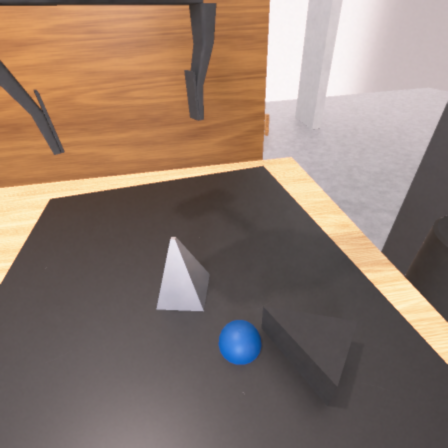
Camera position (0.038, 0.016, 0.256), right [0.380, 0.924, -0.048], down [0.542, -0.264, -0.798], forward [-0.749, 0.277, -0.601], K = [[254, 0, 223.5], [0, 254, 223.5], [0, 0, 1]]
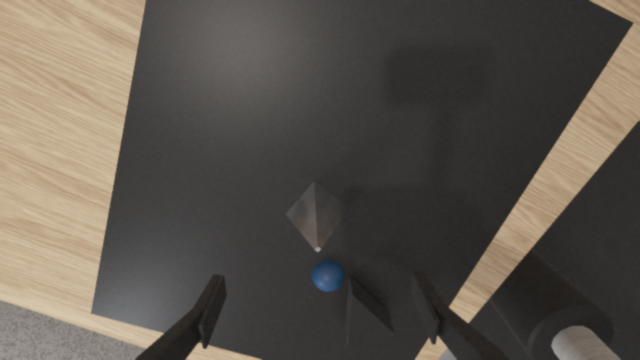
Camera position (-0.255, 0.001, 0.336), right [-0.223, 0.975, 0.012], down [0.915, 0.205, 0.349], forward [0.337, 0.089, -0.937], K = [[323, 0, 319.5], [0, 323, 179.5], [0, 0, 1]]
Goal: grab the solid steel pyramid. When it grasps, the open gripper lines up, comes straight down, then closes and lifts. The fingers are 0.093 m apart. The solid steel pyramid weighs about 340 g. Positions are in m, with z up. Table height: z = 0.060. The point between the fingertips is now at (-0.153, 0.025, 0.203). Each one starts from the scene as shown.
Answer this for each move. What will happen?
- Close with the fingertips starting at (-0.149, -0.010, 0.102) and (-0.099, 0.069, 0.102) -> It's held firmly, and lifts cleanly.
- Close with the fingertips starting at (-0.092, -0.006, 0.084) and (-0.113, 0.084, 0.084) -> It slips out as the fingers close.
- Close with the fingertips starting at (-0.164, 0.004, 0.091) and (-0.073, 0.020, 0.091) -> It slips out as the fingers close.
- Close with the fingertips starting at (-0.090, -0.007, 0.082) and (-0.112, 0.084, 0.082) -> It slips out as the fingers close.
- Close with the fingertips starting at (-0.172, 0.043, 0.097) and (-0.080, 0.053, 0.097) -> It slips out as the fingers close.
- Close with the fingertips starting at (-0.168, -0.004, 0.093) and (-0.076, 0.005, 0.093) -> The fingers miss it, and close on air.
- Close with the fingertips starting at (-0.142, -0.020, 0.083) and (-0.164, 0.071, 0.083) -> The fingers miss it, and close on air.
